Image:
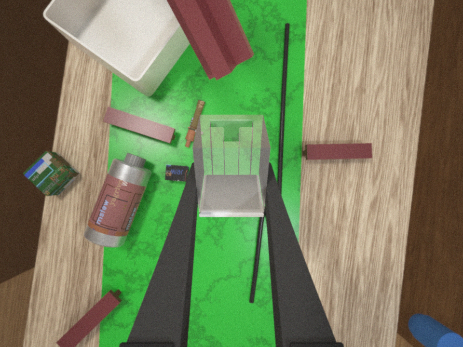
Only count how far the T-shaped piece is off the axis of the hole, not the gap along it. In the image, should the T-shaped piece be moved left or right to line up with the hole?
Right
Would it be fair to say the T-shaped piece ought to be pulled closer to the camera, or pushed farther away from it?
pushed
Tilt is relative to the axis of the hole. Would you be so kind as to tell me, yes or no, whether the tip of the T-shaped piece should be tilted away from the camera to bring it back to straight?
Yes
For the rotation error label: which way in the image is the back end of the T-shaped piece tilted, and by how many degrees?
Left, 28°
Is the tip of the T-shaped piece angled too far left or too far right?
Too far right
